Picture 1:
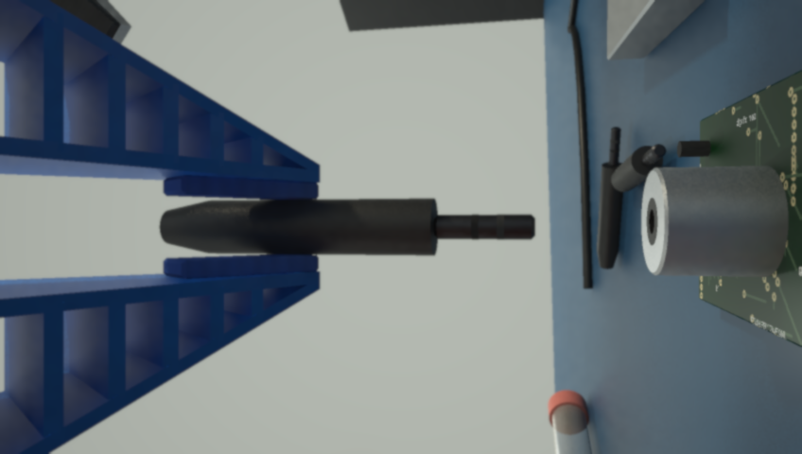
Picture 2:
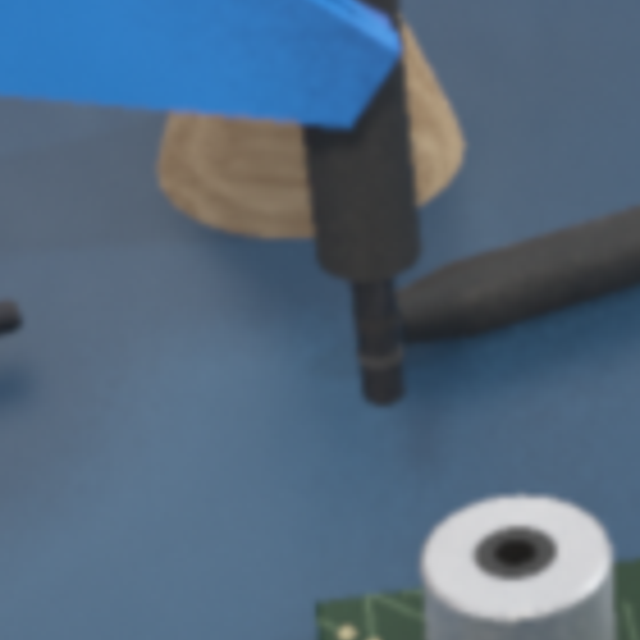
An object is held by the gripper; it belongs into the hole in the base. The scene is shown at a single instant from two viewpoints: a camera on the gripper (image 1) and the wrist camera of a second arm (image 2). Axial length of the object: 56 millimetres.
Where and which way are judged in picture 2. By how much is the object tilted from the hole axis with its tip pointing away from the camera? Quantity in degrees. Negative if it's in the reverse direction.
0
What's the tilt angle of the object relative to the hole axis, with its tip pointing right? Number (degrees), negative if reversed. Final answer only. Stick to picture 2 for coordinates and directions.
0
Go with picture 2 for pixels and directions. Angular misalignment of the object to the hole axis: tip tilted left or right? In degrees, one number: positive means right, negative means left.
0
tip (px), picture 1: [535, 227]
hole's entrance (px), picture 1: [652, 221]
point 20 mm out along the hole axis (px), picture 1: [514, 221]
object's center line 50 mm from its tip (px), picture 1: [203, 227]
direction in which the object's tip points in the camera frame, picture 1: [0.98, 0.00, -0.19]
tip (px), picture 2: [384, 398]
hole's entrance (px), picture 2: [515, 553]
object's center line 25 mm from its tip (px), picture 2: [356, 130]
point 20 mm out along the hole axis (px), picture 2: [501, 359]
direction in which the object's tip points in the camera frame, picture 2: [0.01, 0.83, 0.56]
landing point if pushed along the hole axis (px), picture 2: [401, 563]
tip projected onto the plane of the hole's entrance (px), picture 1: [668, 227]
